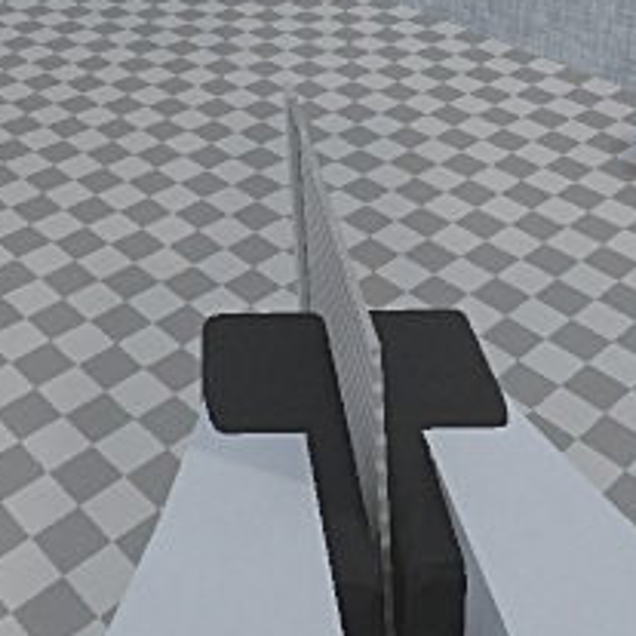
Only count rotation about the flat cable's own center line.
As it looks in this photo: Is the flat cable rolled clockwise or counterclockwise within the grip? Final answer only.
counterclockwise
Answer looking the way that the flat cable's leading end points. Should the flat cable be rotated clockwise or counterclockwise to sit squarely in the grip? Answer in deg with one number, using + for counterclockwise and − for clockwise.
-3
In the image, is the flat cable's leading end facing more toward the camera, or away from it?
away
